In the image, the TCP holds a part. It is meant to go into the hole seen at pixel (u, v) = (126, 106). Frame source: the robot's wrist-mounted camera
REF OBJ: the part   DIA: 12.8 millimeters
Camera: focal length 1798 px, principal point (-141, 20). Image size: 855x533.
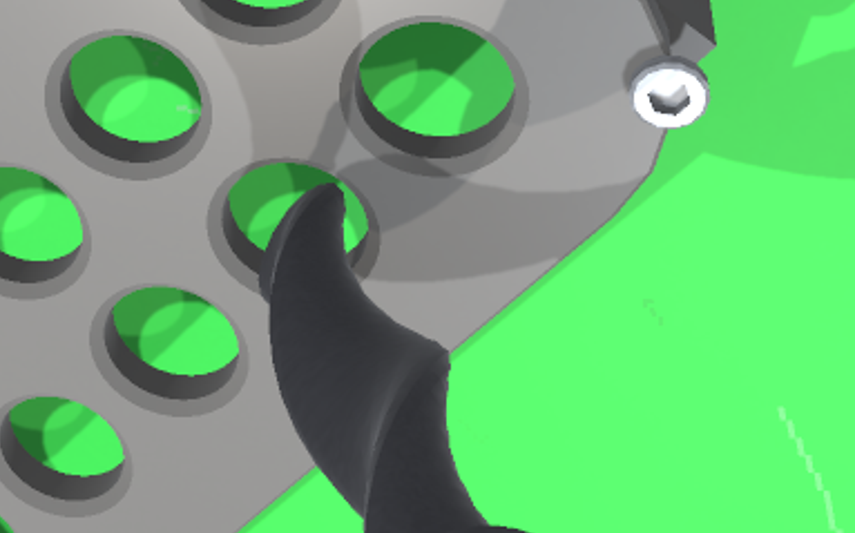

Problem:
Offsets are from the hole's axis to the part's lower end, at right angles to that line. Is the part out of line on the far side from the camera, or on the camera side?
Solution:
On the far side from the camera, 4 mm.

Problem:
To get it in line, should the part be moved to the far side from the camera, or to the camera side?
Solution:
To the camera side, 4 mm.

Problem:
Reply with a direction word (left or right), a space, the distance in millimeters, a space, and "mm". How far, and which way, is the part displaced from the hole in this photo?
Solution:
right 19 mm

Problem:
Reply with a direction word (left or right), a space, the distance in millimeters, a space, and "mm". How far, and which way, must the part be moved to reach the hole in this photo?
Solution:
left 19 mm

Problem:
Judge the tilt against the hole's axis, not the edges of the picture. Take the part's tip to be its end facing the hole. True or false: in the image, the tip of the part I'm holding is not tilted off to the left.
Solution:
False

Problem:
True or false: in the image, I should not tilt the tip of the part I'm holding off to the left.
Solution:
True

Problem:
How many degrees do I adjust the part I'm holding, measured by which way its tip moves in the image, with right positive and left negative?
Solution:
16°

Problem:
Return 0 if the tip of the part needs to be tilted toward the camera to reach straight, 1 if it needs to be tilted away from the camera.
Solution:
0

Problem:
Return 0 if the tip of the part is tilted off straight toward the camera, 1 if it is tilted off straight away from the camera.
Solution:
1
